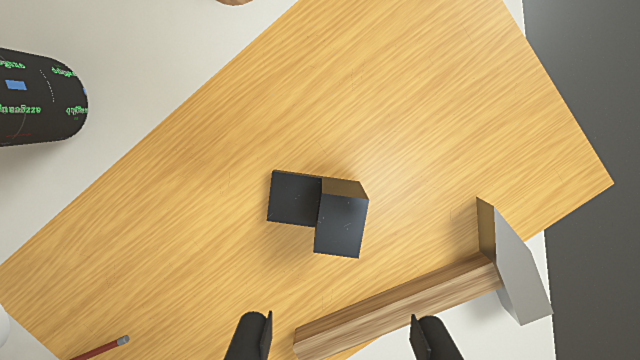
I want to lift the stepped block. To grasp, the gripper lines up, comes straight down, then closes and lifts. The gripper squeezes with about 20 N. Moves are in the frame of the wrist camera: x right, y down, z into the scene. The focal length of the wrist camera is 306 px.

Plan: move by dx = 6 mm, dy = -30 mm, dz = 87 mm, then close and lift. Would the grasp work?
No.

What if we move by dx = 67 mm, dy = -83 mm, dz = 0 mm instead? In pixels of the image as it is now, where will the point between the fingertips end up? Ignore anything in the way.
[484, 146]

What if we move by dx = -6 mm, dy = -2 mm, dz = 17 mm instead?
[326, 306]

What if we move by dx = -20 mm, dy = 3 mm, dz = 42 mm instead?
[303, 296]

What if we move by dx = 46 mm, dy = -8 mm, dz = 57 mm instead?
[405, 272]
